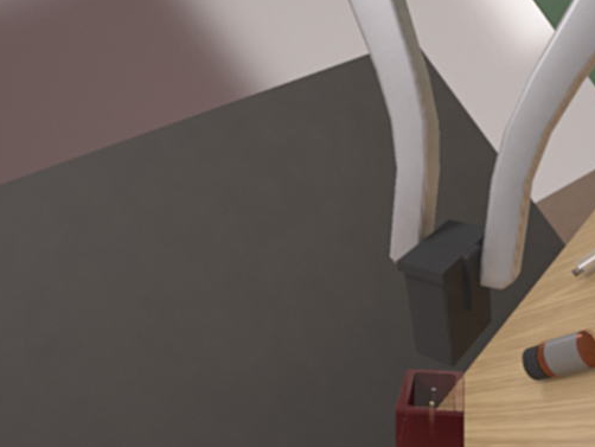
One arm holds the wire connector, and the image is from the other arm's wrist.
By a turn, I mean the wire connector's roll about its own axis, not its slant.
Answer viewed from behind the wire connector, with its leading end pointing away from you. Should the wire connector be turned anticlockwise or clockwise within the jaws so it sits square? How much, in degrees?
Anticlockwise, 14°

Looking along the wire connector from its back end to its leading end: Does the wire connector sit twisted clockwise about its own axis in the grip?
Yes

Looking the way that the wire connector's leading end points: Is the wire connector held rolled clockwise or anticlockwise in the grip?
Clockwise

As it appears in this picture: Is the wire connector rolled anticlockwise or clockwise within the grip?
Clockwise
